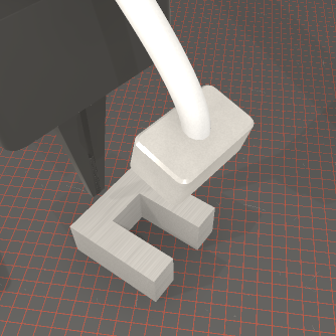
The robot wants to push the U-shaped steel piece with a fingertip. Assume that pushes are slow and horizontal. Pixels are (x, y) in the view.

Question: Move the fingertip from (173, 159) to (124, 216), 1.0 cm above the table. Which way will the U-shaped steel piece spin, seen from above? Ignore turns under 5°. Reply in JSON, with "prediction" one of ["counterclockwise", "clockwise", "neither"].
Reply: {"prediction": "counterclockwise"}
